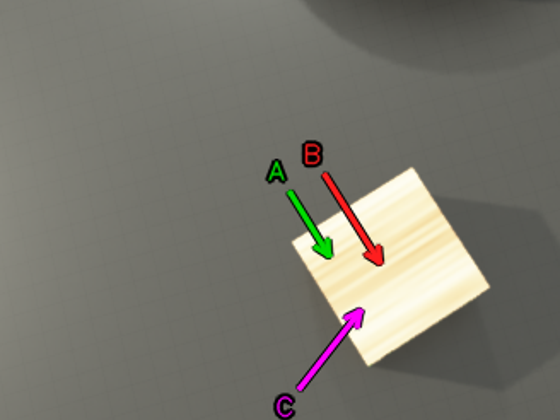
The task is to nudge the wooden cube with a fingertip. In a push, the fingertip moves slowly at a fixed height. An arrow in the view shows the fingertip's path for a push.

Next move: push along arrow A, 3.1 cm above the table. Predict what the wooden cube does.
It slides, and turns counterclockwise by about 15° (seen from above).
